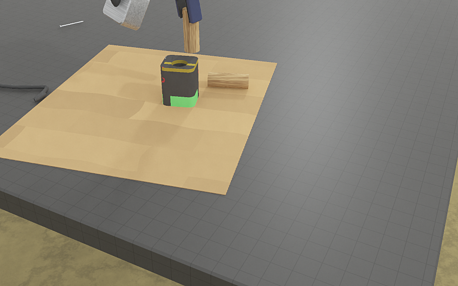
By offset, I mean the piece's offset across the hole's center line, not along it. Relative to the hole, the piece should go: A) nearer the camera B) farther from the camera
A

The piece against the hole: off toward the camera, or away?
away

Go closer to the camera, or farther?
Closer.

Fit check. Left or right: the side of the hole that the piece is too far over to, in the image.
Right

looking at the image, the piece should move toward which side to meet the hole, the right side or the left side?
the left side
